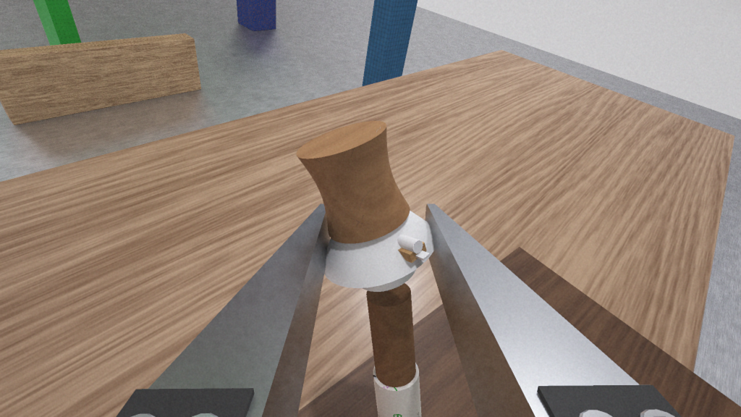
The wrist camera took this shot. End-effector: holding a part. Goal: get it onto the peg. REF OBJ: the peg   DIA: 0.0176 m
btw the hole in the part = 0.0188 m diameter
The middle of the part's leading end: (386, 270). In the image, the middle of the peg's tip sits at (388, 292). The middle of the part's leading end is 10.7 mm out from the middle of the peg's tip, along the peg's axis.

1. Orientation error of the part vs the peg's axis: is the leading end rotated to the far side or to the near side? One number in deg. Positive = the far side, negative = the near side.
4
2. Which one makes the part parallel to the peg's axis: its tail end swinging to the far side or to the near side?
Far side
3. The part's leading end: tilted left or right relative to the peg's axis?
Right
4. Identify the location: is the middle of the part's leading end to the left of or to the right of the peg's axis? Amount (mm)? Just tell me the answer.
Left, 0.1 mm
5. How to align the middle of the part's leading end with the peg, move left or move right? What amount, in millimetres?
Right, 0.1 mm
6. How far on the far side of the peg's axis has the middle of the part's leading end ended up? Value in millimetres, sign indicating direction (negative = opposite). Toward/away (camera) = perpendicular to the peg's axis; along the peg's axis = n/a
-0.9
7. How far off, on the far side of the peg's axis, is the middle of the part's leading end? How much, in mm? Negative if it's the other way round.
-0.9
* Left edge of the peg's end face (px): (366, 294)
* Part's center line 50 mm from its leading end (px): (344, 148)
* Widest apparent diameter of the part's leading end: 63 px
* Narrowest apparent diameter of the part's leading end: 37 px
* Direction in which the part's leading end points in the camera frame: [0.29, 0.85, 0.43]
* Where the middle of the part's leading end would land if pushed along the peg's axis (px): (388, 293)
